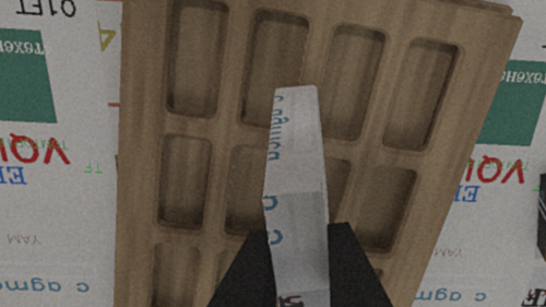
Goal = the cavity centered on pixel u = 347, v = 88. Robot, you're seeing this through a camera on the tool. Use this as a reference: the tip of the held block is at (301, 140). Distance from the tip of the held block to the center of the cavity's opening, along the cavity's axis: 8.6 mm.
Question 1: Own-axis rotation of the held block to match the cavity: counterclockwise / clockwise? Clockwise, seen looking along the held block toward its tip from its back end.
clockwise
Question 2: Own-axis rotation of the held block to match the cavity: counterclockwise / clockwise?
clockwise
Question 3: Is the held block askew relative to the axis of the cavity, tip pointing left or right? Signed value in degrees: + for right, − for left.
-0.9
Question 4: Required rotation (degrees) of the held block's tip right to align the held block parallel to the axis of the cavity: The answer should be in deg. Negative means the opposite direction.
0.9
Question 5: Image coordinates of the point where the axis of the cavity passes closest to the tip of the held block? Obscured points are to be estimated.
(349, 100)
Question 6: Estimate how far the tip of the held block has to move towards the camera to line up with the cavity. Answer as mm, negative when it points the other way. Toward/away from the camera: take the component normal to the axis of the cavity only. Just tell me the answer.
14.7
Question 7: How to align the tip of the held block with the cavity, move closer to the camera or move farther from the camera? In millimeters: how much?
closer, 14.7 mm
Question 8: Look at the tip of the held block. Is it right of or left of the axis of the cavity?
left
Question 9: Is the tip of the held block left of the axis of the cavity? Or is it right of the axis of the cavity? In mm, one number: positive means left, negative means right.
16.6
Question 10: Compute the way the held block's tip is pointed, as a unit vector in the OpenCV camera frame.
[-0.06, -0.41, 0.91]
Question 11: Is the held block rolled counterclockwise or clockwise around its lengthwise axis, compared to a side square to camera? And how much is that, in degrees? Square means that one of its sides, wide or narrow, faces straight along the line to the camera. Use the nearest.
counterclockwise, 6.0°
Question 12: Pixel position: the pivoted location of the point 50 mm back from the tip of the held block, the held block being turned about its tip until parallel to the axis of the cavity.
(299, 245)
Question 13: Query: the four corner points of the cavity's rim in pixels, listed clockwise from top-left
(336, 24), (388, 34), (358, 144), (310, 137)
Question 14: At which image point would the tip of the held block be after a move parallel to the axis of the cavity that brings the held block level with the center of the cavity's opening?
(302, 127)
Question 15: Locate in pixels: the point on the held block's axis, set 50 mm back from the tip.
(301, 233)
